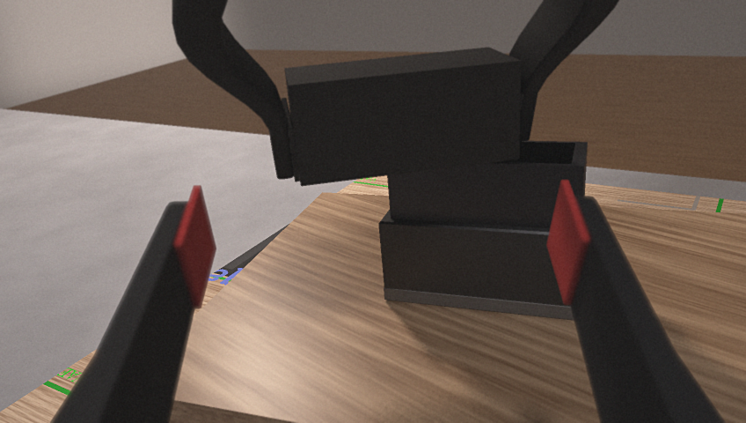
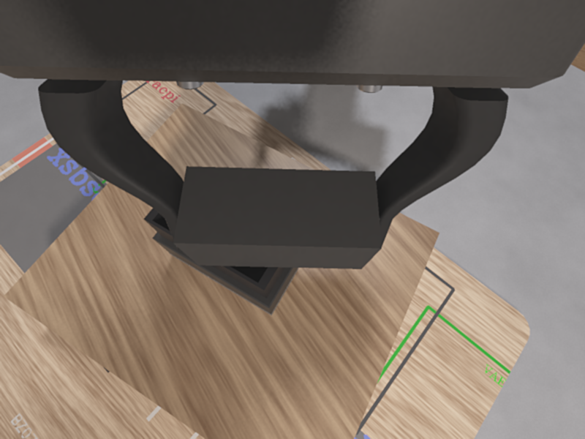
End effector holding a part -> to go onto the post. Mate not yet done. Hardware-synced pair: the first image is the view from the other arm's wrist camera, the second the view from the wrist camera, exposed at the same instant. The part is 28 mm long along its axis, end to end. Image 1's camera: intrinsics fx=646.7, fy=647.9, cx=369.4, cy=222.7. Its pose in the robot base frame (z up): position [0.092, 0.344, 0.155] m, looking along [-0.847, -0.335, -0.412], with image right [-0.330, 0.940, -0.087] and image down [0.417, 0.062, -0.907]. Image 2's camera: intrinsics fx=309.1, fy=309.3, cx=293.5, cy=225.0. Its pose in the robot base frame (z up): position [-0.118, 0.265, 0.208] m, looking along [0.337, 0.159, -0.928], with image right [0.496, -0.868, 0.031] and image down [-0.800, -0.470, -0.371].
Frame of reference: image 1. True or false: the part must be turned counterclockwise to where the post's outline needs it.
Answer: False

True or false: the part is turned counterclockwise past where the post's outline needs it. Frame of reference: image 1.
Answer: True

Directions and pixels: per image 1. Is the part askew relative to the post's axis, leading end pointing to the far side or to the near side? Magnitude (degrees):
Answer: Near side, 1 degree

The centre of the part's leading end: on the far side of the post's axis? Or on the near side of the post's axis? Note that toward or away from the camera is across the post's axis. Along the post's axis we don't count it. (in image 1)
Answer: Near side

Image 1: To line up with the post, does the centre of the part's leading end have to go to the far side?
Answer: Yes

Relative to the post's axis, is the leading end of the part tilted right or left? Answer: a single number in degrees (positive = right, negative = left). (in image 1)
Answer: -1

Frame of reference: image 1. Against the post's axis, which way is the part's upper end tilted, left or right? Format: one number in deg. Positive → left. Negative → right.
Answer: -1

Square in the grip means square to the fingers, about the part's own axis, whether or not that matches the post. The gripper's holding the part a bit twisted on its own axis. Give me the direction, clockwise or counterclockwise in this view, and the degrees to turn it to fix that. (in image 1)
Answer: Counterclockwise, 2°

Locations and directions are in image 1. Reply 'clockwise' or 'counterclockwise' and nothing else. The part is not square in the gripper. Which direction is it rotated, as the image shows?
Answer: clockwise

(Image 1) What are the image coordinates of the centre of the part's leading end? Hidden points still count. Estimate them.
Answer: [402, 158]

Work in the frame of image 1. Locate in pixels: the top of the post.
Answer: [486, 150]

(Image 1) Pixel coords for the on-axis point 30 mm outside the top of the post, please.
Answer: [485, 49]

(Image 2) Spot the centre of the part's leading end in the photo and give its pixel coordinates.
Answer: [281, 234]

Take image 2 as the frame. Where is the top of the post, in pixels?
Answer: [217, 231]

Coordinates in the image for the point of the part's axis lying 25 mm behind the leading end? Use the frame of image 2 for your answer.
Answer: [279, 208]

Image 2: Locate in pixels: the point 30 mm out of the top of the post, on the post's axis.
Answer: [198, 197]

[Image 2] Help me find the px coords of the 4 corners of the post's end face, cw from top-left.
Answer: [176, 179], [292, 243], [264, 290], [143, 219]

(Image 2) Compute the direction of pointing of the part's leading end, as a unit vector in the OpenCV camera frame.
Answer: [-0.02, 0.36, 0.93]

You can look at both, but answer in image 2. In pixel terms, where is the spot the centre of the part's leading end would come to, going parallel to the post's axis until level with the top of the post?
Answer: [281, 235]

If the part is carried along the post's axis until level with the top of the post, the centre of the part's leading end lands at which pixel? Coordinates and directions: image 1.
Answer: [402, 161]
